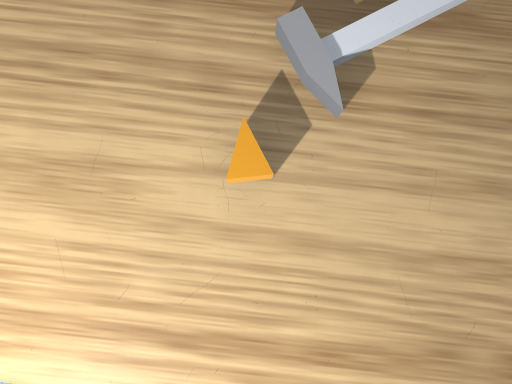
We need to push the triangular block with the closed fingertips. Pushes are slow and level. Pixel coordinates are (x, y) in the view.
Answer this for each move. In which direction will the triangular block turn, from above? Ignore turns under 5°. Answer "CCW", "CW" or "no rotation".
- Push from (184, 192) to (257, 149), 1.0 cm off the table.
no rotation
